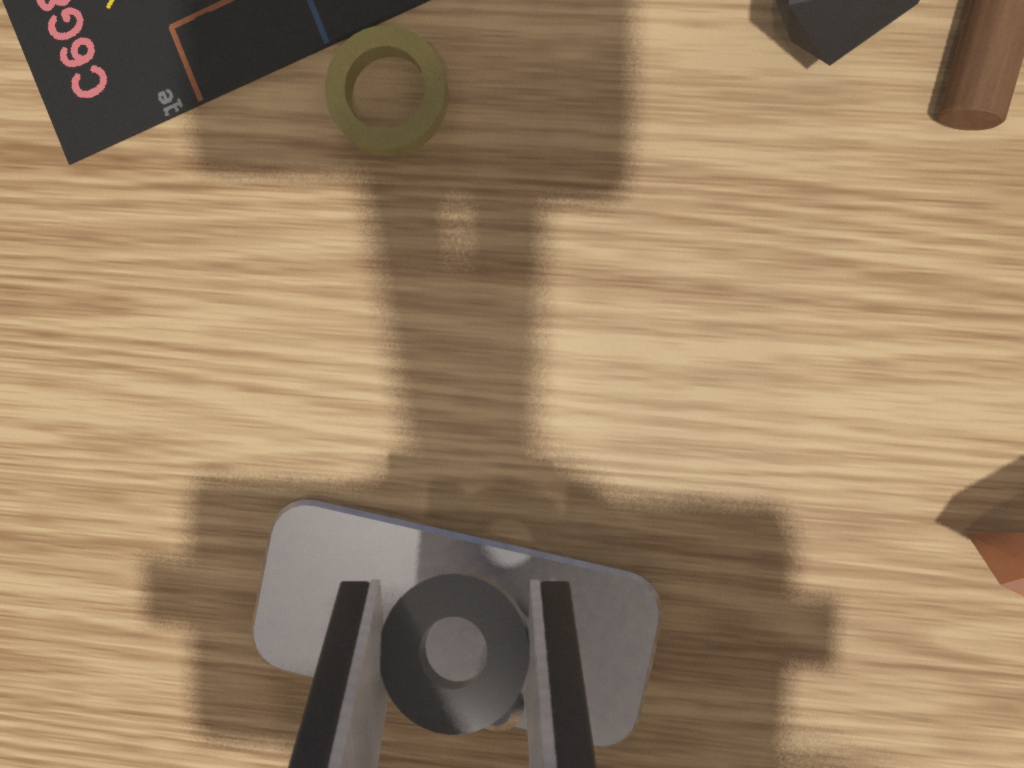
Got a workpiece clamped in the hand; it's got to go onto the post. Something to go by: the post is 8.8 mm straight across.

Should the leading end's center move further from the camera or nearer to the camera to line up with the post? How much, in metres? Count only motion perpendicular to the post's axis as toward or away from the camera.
0.0095 m further

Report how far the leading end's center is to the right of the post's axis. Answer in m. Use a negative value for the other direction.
-0.0079

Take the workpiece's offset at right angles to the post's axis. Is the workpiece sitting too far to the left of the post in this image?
Yes

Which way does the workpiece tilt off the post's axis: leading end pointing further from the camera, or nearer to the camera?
Further

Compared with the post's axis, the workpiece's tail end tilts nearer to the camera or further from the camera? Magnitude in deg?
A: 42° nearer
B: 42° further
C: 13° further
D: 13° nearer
D
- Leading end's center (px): (457, 646)
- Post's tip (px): (495, 710)
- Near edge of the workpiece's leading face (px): (477, 574)
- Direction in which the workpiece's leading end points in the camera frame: [0.07, 0.20, 0.98]
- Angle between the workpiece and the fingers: 37°
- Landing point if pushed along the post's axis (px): (460, 638)
